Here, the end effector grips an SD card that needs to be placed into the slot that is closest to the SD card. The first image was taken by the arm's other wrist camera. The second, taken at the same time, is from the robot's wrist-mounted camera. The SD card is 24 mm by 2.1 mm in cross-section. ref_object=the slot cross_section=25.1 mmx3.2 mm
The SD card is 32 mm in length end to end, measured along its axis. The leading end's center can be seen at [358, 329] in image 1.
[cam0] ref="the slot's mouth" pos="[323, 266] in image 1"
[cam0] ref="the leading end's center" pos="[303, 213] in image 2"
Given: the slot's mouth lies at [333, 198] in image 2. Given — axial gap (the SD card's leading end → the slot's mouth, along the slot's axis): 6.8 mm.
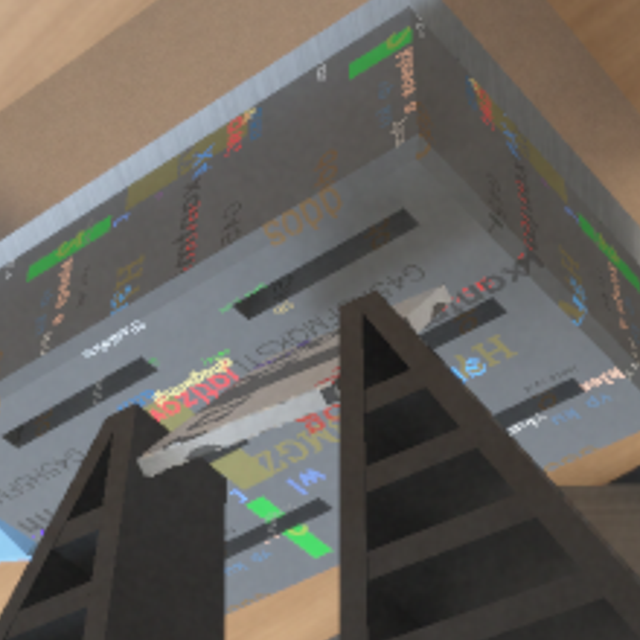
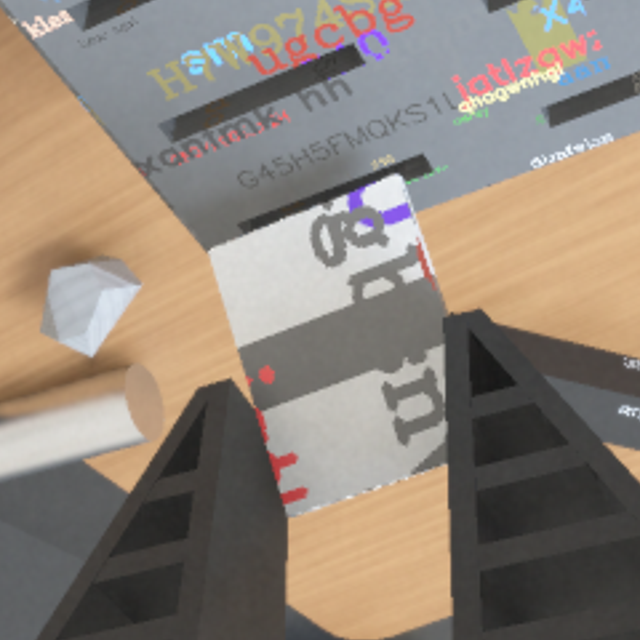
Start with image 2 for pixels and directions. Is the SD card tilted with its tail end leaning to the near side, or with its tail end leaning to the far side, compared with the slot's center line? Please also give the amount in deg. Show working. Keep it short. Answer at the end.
If it were straight, the SD card would be seen about 44° from end-on
It's seen about 74° from end-on
Its tail end leans 74 - 44 = 30° to the far side, so its leading end points to the near side
Answer: far side, 30 deg
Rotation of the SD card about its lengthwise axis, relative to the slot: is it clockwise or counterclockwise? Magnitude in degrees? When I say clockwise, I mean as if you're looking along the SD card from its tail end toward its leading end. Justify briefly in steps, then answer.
Across its leading end, its midline runs from [211, 250] to [399, 174]
Matched to the slot, that would run from [214, 251] to [397, 173]
So it's rolled about 4° clockwise
Answer: clockwise, 4 deg
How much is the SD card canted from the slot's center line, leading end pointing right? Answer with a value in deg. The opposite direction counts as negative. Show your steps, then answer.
Leading end at [303, 213]
30 mm back along its center line: [384, 465]
If it were straight, that would be at [295, 423]
The difference has a component of 92.5 px right
At about 9.64 px/mm, that's 92.5 / 9.64 = 9.6 mm
Its tail end leans asin(9.6 / 30) = 19° that way, so its leading end points left
Answer: -19
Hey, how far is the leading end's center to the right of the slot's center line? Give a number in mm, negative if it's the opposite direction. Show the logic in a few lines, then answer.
Leading end at [303, 213], slot at [333, 198]
Gap along the axis ≈ 6.8 mm
Pushed straight in, it lands at [304, 173]
Its miss has a component of 29.3 px left
Scale that way ≈ 8.43 px/mm
Offset = 29.3 / 8.43 = 3.5 mm
Answer: -3.5
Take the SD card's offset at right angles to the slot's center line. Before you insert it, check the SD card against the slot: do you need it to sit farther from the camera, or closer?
Farther
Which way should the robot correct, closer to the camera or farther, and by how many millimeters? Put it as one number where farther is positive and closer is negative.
+3.9 mm
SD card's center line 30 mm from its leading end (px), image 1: [243, 424]
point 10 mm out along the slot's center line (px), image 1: [323, 329]
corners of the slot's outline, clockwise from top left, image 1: [231, 305], [403, 208], [420, 224], [248, 320]
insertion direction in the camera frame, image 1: [0.03, -0.68, 0.73]
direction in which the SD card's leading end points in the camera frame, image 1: [0.42, -0.25, 0.87]
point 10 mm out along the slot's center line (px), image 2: [332, 257]
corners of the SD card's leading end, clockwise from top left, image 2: [207, 249], [396, 172], [401, 176], [214, 251]
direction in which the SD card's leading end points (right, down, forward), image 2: [-0.30, -0.92, 0.24]
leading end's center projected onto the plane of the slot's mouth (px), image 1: [357, 286]
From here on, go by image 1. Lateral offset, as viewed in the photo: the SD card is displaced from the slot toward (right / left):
Right
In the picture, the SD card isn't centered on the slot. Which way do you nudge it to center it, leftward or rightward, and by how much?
Leftward, 4.0 mm
